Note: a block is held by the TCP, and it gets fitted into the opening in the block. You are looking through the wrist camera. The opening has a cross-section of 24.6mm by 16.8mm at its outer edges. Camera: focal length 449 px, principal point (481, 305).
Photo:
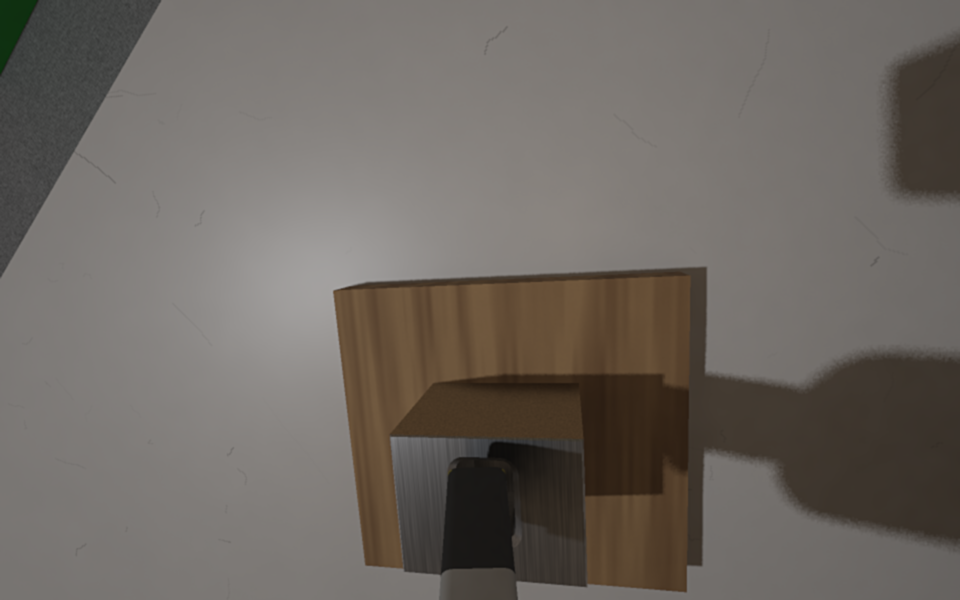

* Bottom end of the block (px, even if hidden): (477, 500)
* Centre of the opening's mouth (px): (484, 503)
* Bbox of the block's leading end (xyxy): [449, 467, 503, 532]
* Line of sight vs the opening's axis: 35°
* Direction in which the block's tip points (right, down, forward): [-0.02, -0.36, 0.93]
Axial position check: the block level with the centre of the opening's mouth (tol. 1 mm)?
No
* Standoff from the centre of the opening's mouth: 9.5 mm
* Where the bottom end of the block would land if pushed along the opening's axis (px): (483, 480)
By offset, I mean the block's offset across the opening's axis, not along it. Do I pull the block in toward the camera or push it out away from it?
Push it out away from the camera, 6.7 mm.
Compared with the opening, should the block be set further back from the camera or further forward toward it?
Further back
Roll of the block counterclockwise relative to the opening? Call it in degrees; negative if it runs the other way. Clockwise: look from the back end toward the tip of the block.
-4
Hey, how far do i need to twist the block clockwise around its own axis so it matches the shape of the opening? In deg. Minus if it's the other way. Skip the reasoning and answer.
-4
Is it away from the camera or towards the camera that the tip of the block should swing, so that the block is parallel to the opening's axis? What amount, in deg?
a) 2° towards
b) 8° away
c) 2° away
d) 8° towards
b
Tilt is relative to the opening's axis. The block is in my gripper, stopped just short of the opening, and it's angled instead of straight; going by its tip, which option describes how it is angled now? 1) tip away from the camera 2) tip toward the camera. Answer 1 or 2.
2
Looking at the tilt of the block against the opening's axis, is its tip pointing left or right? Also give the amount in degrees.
14° left
